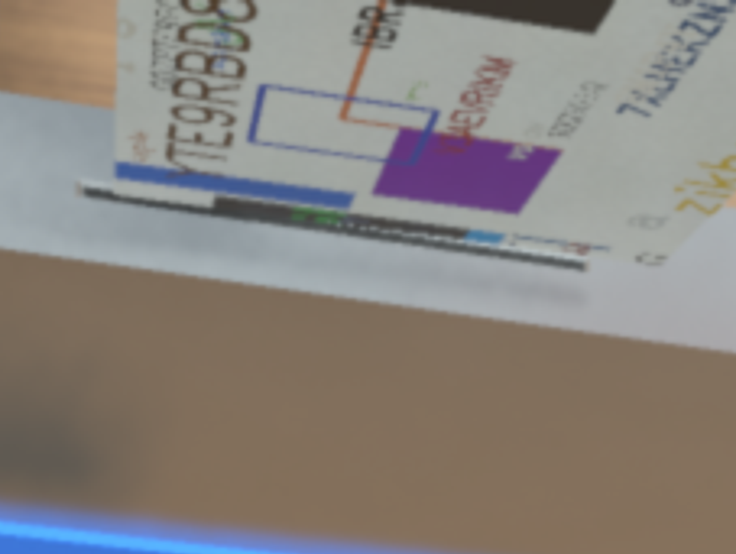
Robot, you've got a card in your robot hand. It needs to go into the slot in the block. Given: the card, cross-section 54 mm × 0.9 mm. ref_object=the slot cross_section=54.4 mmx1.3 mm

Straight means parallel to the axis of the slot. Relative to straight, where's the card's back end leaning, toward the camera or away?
It's leaning toward the camera.
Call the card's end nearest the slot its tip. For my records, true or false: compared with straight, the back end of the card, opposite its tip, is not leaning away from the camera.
True
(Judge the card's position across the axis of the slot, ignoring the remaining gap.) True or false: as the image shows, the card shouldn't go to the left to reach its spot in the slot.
False
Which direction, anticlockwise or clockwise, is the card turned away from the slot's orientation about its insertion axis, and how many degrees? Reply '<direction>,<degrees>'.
anticlockwise,2
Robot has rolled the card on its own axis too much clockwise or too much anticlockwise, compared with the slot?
anticlockwise
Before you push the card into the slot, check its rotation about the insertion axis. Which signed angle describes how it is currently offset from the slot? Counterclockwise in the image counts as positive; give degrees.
+2°
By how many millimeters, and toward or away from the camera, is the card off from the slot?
9.0 mm toward the camera.
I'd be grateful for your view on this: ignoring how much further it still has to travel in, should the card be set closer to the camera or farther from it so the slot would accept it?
farther
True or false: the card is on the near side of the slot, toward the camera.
True
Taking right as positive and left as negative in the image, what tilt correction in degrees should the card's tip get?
4°
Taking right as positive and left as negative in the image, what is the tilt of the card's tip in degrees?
-4°
